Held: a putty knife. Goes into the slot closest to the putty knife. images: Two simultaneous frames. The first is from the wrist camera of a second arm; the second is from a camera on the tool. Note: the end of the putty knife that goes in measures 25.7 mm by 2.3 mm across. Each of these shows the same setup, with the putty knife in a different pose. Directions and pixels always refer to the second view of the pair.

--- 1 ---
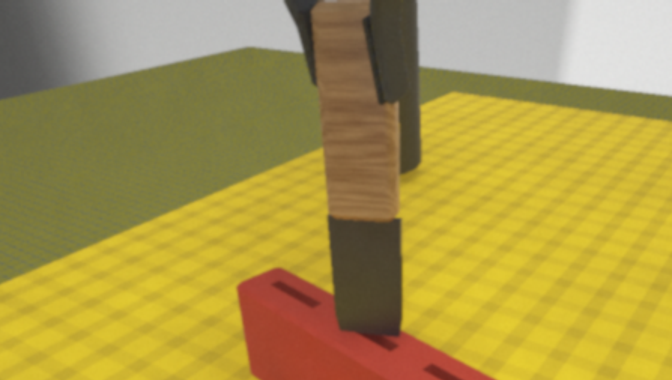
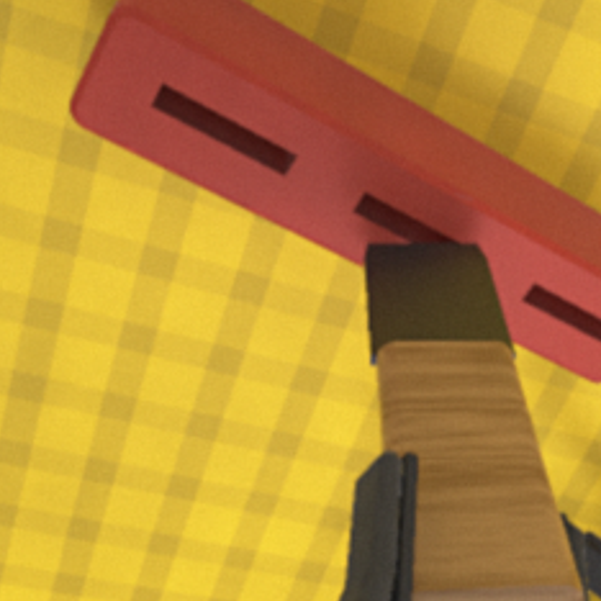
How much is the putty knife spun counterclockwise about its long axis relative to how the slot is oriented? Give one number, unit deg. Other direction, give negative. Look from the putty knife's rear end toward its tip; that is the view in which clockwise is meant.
30
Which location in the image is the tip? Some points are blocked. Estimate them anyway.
[422, 244]

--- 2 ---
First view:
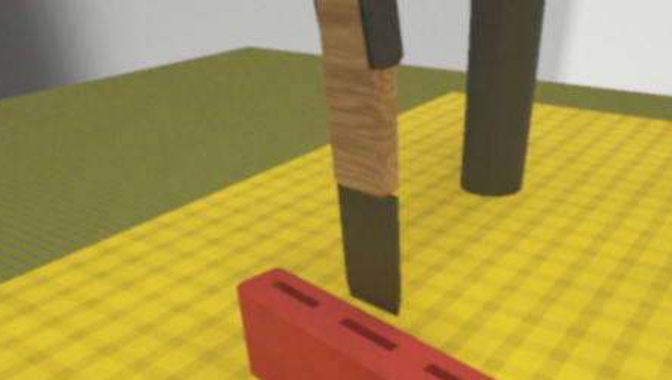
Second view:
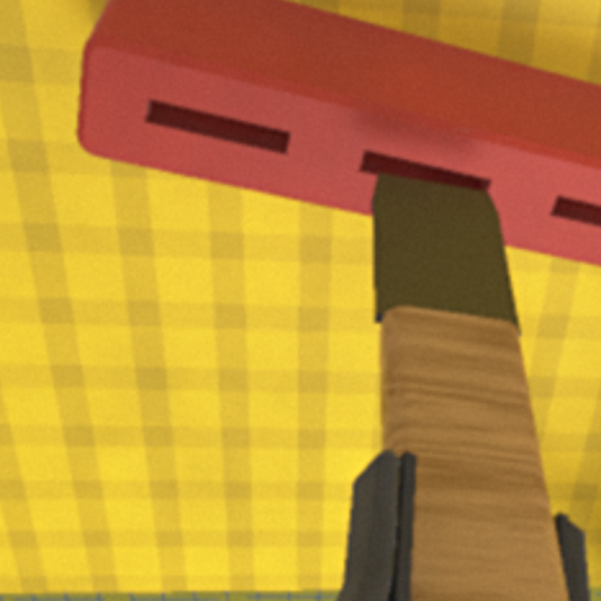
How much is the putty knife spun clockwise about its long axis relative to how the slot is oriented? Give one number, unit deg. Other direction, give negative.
-3
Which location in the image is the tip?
[433, 185]

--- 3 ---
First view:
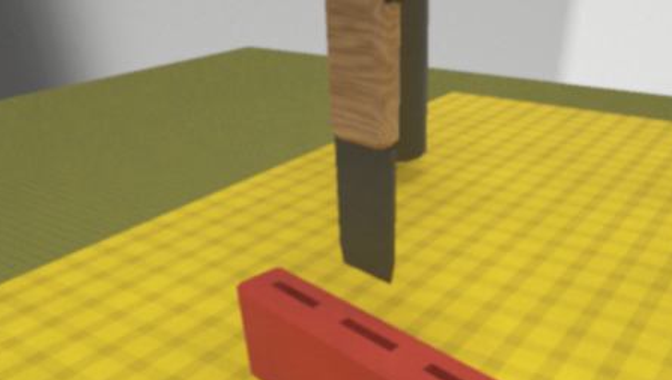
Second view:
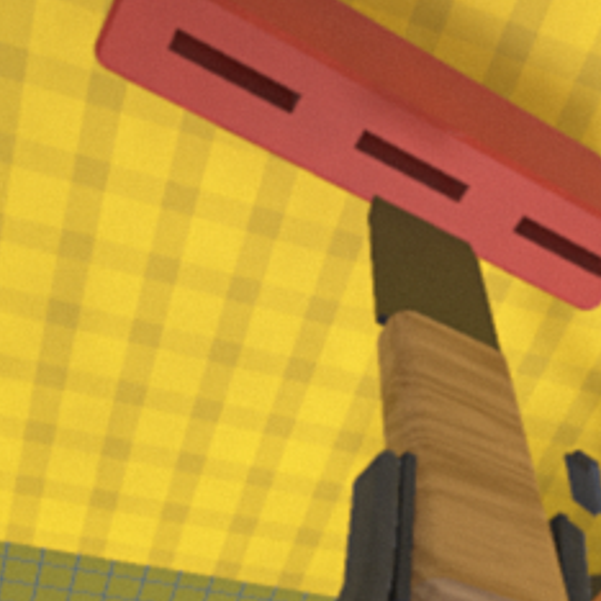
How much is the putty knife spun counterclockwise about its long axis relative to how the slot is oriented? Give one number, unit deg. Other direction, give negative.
0
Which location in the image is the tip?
[421, 220]

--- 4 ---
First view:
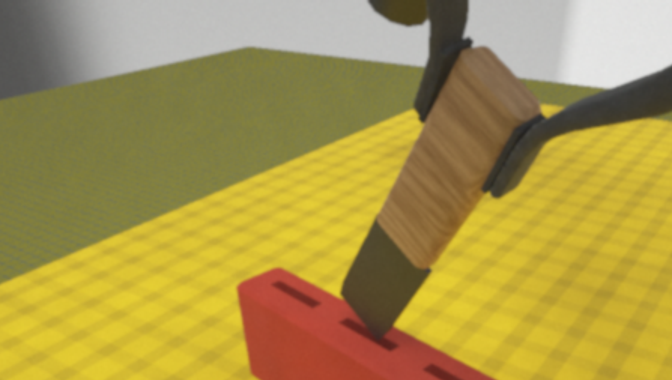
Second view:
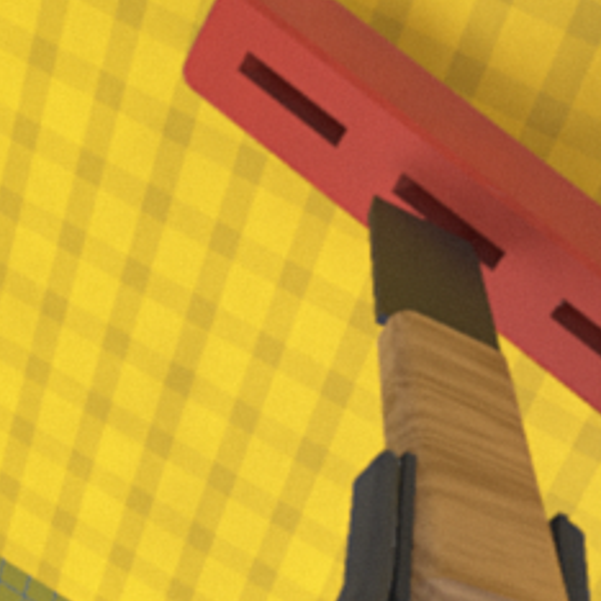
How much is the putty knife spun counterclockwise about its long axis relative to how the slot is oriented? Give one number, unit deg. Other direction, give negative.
0
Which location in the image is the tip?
[421, 220]

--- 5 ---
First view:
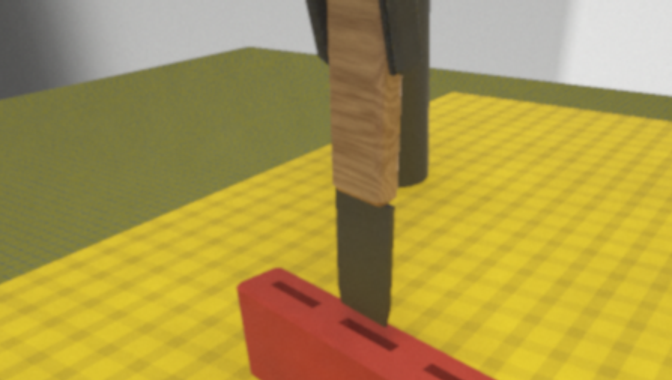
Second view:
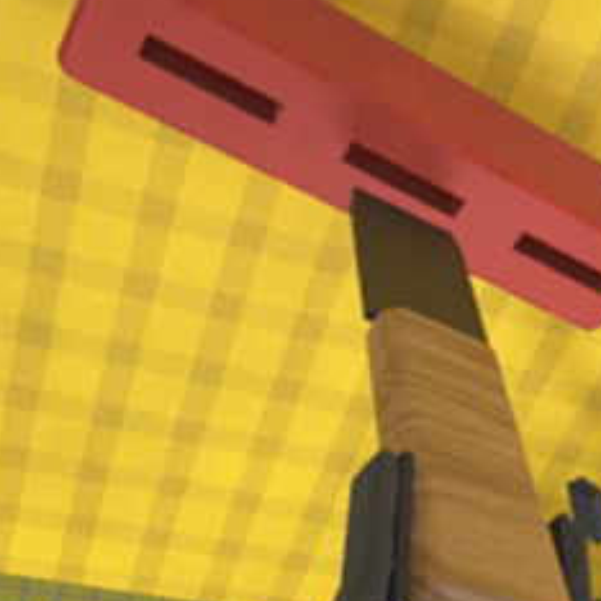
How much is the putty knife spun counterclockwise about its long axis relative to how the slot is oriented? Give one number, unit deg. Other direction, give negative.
0
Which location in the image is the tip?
[403, 211]
